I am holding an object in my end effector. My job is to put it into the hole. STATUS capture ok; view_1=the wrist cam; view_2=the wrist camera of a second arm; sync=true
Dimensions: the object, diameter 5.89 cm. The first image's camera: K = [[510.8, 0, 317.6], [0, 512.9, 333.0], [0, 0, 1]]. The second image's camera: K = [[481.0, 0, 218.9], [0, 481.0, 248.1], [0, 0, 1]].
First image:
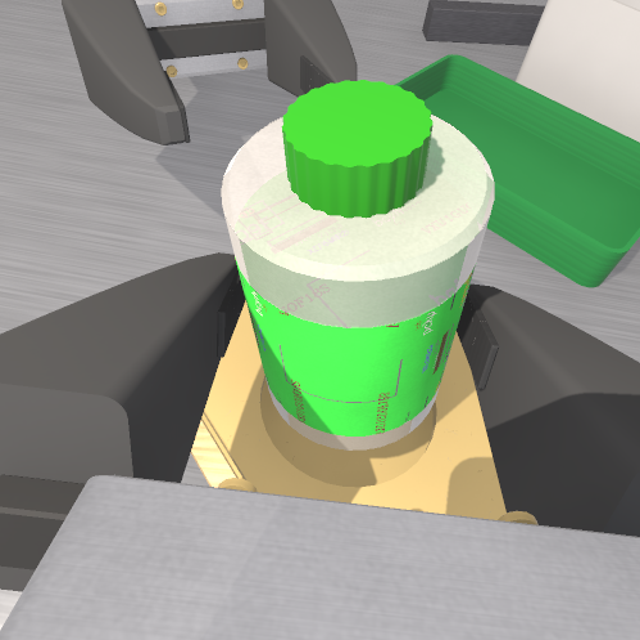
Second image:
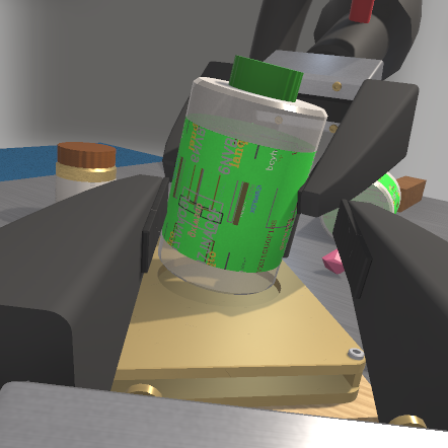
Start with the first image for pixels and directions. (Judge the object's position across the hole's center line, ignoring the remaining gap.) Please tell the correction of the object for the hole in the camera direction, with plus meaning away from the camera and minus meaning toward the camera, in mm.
-5.8 mm
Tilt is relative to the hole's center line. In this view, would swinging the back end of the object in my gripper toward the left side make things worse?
Yes
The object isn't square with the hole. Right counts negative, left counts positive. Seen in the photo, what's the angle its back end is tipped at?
7.1°
